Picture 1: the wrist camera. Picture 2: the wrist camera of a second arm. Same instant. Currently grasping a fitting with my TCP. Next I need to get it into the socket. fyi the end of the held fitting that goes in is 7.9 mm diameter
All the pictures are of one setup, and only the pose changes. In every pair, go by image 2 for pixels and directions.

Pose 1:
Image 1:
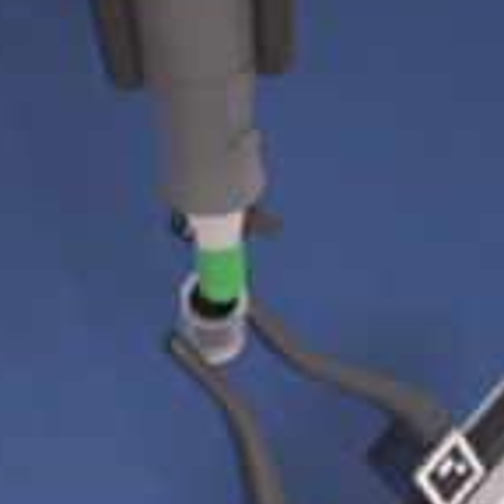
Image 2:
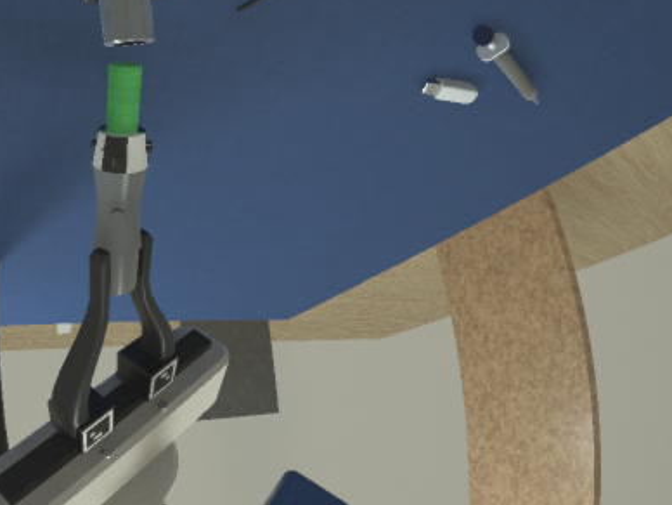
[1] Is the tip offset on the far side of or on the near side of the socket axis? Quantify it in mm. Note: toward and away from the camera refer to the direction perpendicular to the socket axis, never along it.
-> 1 mm to the near side
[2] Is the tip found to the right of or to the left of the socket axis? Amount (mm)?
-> 2 mm left

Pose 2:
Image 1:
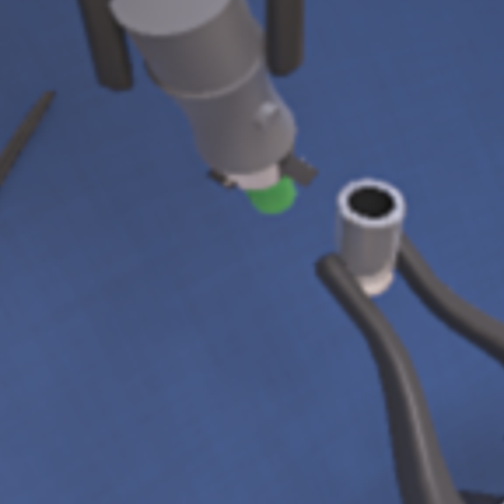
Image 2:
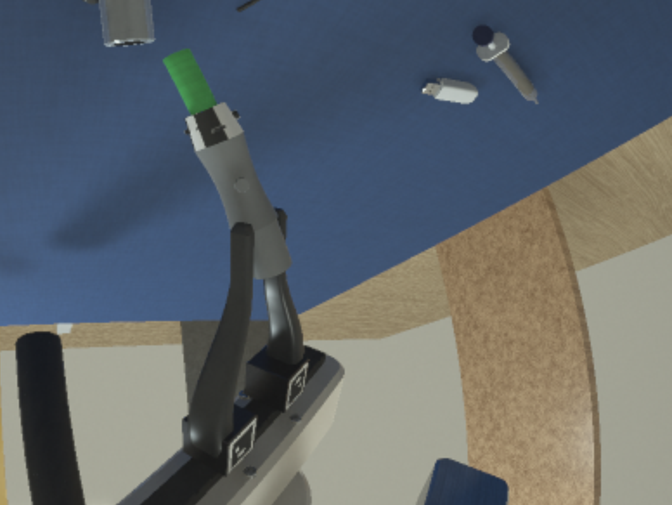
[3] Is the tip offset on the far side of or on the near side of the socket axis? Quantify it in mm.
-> 13 mm to the far side
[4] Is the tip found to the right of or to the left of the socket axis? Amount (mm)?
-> 11 mm right

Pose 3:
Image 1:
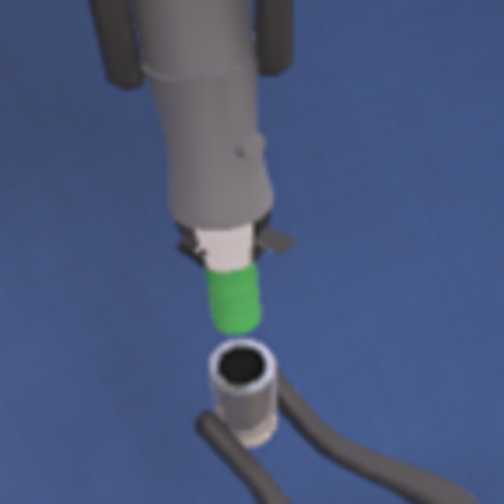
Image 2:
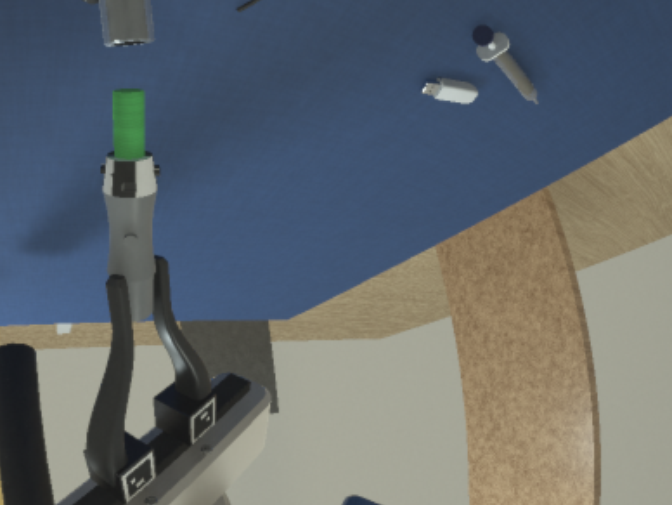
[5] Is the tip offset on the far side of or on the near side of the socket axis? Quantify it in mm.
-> 2 mm to the far side
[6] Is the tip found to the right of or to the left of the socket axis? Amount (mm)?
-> 2 mm left

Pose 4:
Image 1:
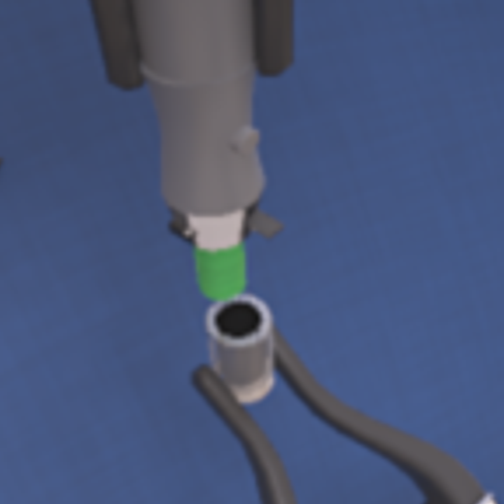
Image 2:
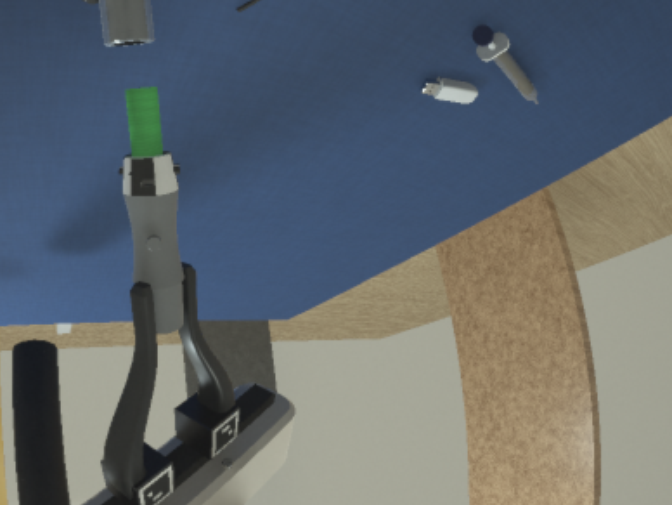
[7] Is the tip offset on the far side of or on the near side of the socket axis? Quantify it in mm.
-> 2 mm to the far side
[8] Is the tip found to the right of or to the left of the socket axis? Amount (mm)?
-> 2 mm right

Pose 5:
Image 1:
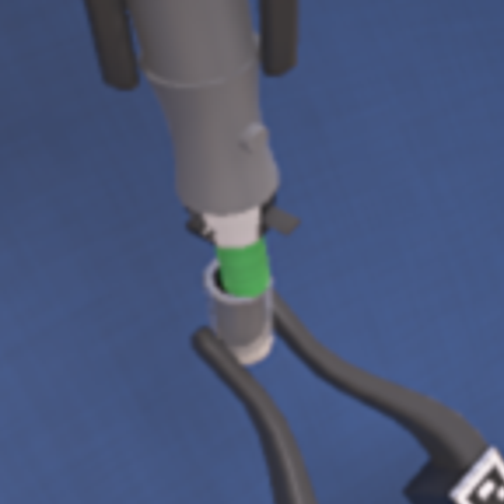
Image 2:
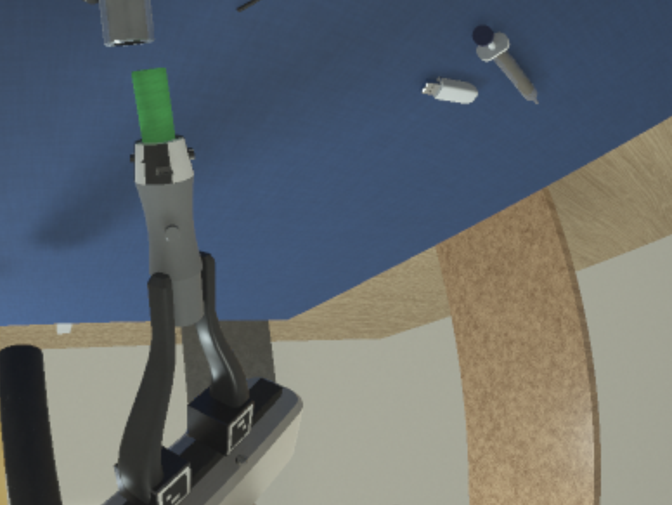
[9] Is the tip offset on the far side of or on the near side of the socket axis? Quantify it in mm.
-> 5 mm to the near side
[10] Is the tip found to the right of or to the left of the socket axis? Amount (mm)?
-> 4 mm right
